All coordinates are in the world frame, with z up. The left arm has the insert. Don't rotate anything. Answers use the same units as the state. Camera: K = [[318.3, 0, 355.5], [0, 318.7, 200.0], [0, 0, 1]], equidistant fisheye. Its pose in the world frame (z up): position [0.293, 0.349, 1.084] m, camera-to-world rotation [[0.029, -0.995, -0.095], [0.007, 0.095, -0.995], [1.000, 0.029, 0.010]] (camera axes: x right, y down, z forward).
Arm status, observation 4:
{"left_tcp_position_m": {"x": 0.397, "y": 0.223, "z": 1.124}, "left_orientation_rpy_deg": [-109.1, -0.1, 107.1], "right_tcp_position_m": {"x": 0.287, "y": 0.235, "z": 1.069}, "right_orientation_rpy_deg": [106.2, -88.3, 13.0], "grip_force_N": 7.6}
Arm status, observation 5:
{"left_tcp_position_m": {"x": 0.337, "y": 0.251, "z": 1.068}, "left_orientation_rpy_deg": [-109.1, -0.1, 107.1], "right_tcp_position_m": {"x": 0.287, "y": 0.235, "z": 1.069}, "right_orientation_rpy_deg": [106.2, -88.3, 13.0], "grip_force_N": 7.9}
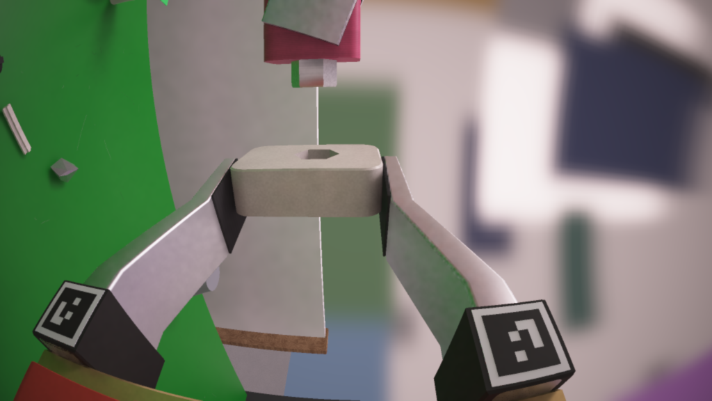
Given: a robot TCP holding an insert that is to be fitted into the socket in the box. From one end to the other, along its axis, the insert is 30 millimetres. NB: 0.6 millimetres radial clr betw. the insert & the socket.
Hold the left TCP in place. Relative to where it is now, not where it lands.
{"x": 0.000, "y": 0.000, "z": 0.000}
